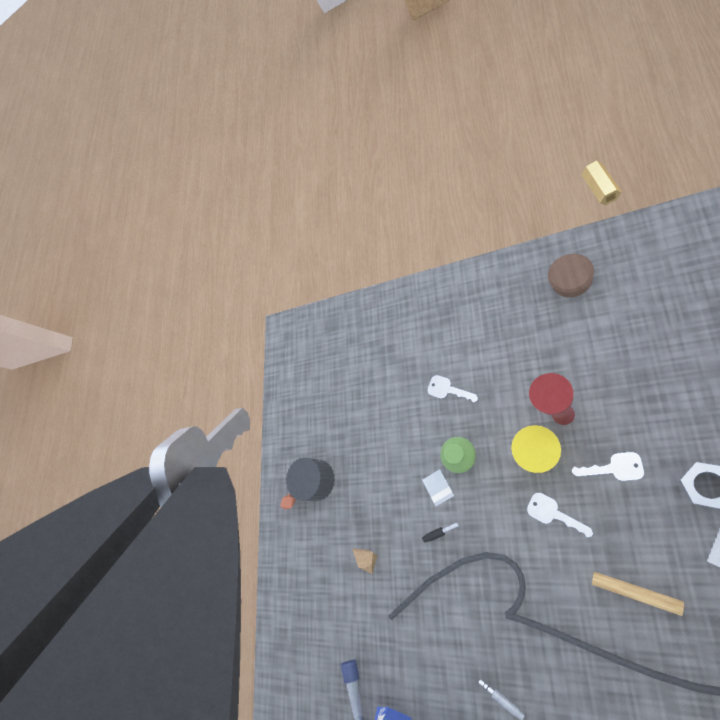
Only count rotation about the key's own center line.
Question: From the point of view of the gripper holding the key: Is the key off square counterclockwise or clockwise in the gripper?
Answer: counterclockwise
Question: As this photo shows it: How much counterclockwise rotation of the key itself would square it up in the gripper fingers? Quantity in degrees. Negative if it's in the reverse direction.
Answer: -13.6
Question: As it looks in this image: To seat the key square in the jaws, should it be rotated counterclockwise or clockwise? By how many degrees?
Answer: clockwise, 13.6 degrees
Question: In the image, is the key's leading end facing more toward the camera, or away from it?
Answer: away
